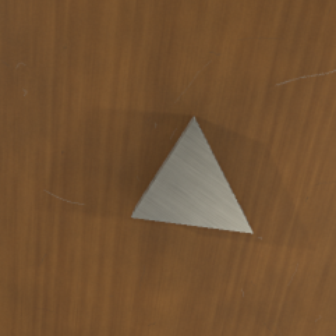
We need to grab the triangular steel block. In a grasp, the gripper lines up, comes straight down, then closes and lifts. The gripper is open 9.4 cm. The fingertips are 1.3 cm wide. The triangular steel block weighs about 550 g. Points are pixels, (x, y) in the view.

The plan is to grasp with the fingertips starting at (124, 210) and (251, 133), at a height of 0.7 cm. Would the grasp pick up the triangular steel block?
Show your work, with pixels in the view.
Way in: clear.
The fingers overlap it by 2.3 cm from their tips.
Width at the pads: 6.1 cm
Once gripped, the pads press on it head-on.
Weight: about 550 g
Center of mass: (192, 187), 1.4 cm horizontally from the middle of where it's gripped
The pads can hold that.
Answer: Yes
